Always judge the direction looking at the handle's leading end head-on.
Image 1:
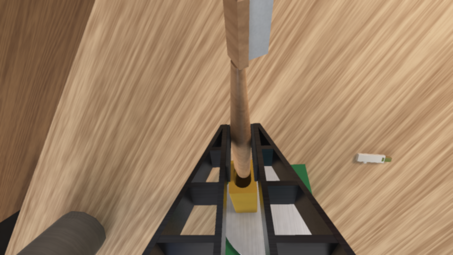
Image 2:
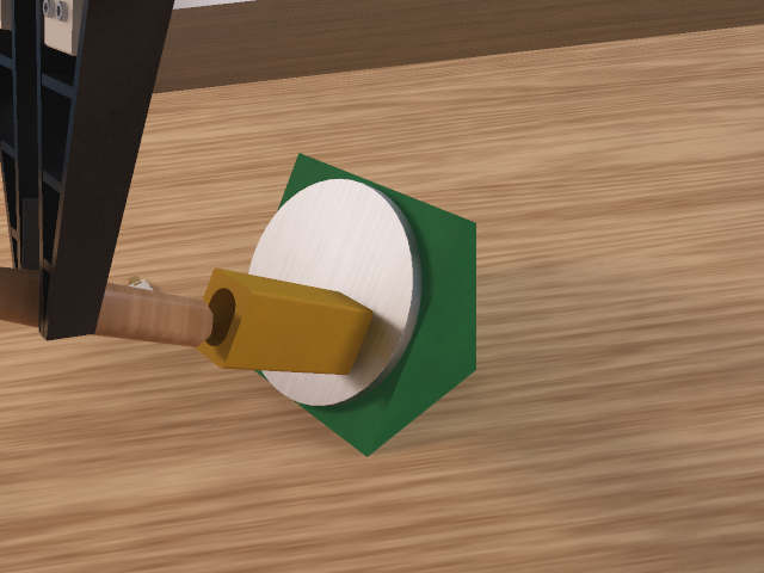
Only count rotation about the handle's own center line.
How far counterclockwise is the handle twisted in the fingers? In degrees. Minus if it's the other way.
-24.7
